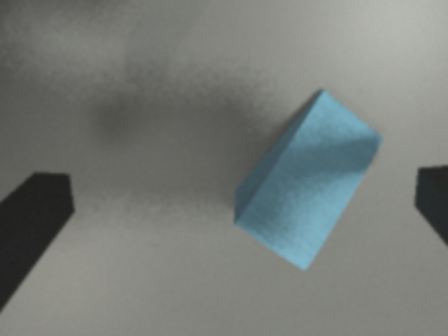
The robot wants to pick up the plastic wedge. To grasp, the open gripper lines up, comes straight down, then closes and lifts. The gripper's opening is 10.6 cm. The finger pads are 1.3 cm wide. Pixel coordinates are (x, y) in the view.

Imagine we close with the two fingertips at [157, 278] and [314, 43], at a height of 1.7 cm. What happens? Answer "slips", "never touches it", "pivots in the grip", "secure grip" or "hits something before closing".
never touches it
